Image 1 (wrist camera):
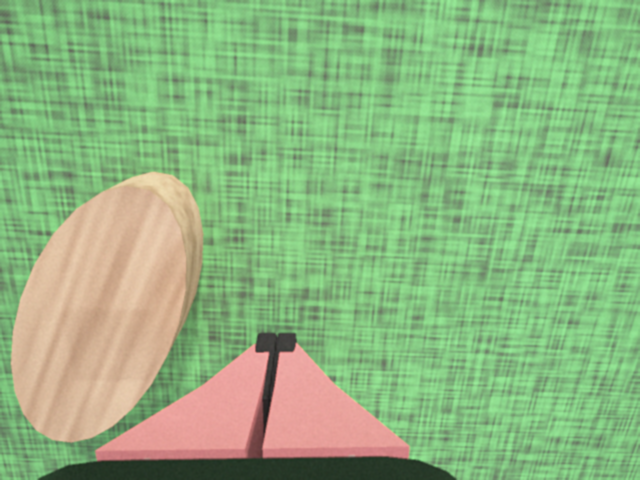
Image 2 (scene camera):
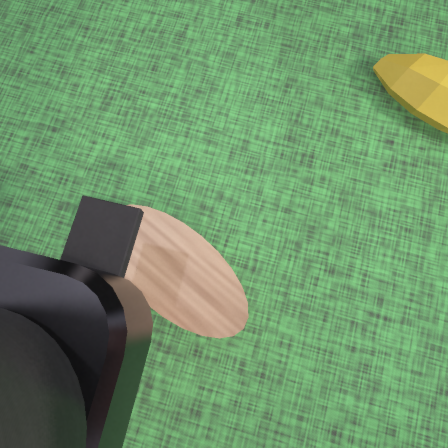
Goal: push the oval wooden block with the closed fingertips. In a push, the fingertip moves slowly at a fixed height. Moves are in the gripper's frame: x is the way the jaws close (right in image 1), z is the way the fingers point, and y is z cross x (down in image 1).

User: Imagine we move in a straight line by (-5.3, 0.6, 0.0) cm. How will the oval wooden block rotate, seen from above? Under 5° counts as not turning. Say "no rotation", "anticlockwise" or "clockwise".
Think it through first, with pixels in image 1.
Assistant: The push goes from (277, 357) to (111, 375).
In image 1, it goes mostly left.
The center of mass is at (111, 310). Projected to the push's height, it's at (115, 306).
The push's line passes below the center of mass.
Pushing left, below the center of mass, turns it clockwise.
Answer: clockwise
